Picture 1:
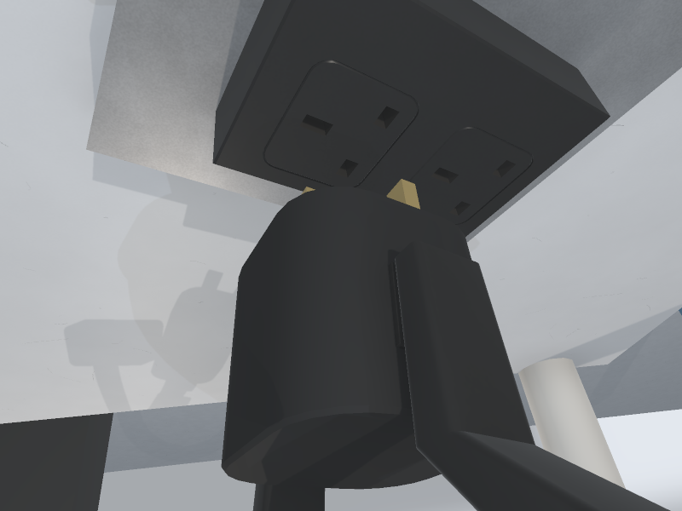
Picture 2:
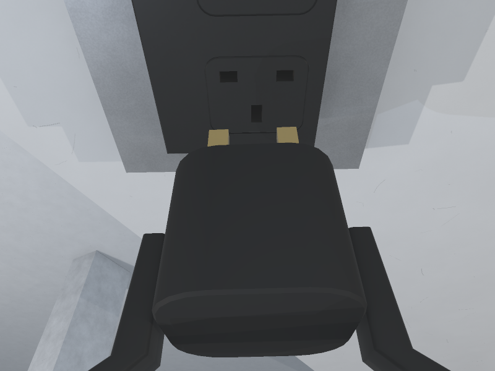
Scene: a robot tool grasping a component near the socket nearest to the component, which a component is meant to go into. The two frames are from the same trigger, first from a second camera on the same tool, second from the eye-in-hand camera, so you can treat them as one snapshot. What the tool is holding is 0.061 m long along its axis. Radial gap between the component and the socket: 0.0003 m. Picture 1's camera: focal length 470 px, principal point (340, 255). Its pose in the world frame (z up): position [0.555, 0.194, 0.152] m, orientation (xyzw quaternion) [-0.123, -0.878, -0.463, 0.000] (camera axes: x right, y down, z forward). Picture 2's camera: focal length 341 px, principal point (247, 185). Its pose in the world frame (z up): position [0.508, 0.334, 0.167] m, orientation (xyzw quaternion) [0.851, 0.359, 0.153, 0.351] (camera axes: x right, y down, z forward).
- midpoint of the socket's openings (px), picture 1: (338, 134)
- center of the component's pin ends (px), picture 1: (344, 204)
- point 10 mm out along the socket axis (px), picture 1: (342, 157)
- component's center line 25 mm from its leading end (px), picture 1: (351, 288)
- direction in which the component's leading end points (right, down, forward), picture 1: [-0.06, -0.80, 0.60]
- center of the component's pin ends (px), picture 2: (253, 153)
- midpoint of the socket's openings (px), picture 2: (256, 98)
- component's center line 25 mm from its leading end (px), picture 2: (255, 210)
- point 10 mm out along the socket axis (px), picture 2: (257, 111)
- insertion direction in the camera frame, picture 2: [-0.01, -0.71, 0.71]
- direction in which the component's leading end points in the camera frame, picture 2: [-0.01, -0.75, 0.66]
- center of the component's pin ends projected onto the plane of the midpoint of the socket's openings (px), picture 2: (251, 105)
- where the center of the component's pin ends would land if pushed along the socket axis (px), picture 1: (331, 125)
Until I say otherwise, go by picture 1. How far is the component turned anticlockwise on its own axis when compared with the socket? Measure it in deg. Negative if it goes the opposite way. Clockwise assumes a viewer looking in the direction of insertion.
+1.4
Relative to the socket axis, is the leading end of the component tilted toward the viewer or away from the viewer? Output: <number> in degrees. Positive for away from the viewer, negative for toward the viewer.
+2.2
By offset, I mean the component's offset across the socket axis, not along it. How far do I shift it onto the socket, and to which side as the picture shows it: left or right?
2 mm to the right
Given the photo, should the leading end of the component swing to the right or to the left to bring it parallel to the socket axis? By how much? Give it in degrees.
left, 3.2 degrees
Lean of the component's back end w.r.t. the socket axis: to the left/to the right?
left
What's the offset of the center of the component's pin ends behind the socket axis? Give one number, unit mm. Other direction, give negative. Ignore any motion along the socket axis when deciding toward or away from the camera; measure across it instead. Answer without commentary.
-4
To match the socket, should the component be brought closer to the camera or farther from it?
Farther
